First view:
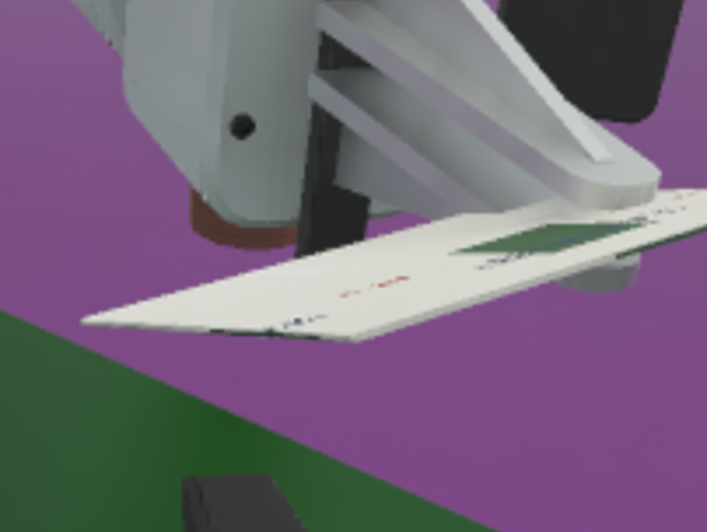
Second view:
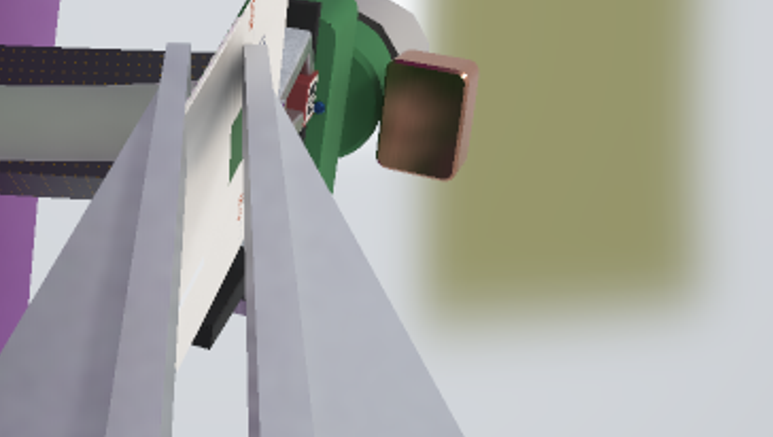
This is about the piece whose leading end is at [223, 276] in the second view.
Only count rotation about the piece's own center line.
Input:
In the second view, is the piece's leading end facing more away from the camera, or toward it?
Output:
Away

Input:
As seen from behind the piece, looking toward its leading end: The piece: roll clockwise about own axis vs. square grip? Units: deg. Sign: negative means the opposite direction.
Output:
23

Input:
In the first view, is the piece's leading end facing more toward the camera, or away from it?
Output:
Toward
